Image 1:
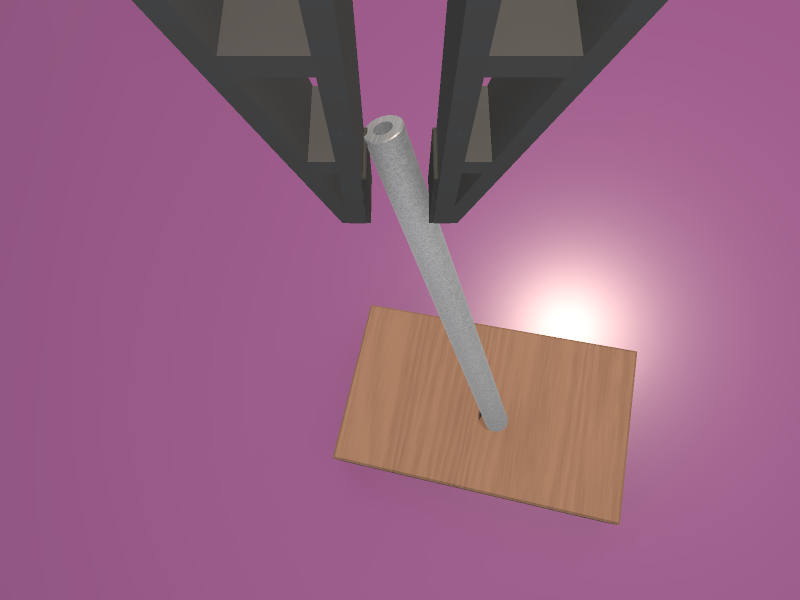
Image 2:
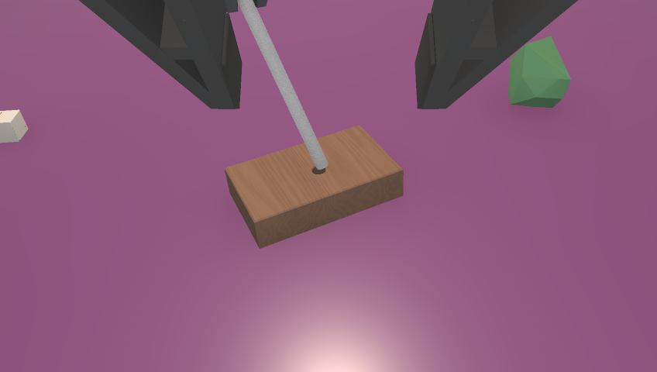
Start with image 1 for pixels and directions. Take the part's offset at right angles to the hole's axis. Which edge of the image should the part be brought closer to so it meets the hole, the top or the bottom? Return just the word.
top

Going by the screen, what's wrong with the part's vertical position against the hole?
It's low

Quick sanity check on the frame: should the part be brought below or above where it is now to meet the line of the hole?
Above

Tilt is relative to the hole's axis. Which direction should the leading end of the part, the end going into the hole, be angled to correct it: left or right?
left

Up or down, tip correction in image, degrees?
Up 17°

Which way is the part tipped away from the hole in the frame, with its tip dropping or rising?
dropping

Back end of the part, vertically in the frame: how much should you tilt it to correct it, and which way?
17°, down

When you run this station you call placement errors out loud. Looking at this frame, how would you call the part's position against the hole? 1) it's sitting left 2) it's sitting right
2

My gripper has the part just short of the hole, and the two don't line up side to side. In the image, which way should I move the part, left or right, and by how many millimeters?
Left, 2 mm
